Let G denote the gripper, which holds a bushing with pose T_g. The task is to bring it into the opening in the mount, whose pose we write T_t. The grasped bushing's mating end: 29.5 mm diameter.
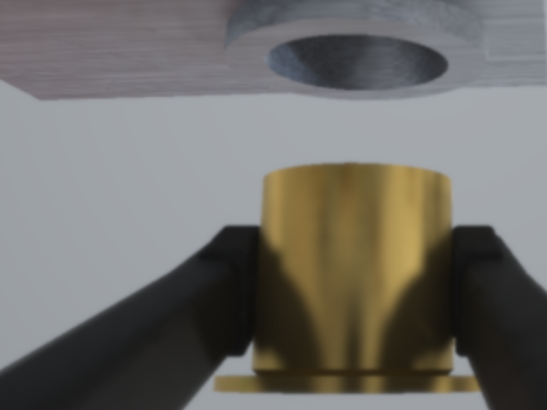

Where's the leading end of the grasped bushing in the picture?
(358, 182)

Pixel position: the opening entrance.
(357, 64)

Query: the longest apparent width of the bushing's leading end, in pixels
189

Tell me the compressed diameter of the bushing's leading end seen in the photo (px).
35

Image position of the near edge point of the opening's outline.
(358, 34)

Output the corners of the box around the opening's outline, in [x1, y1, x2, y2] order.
[265, 34, 448, 90]

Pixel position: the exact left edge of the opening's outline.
(265, 61)

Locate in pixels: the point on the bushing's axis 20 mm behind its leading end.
(354, 316)

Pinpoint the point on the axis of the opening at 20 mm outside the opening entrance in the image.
(352, 185)

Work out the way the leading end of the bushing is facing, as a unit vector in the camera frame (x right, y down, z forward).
[0.00, -0.94, 0.35]

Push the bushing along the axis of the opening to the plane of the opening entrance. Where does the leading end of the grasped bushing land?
(362, 63)

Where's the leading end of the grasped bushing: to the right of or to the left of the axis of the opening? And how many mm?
0.8 mm right

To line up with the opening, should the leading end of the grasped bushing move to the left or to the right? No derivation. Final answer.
Left

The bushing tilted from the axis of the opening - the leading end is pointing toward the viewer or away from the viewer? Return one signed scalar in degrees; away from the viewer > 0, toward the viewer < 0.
0

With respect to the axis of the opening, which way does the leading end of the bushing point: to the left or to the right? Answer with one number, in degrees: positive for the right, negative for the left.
-1
